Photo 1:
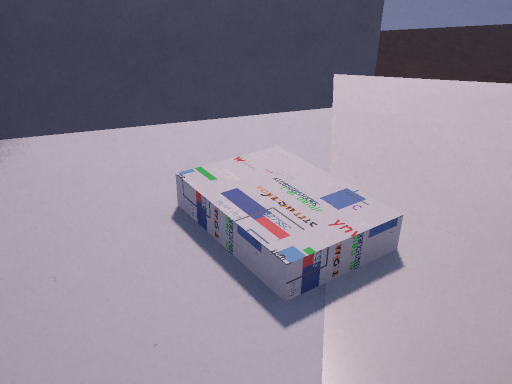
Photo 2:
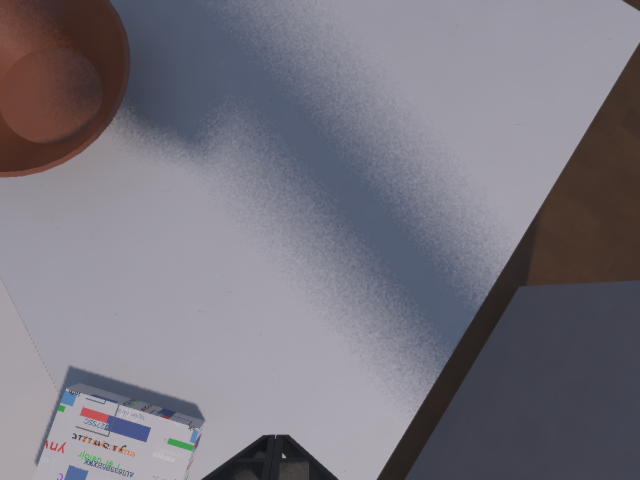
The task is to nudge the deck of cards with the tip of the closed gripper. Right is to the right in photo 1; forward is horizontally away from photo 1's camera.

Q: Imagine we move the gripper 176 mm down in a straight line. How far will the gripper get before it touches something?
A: All the way
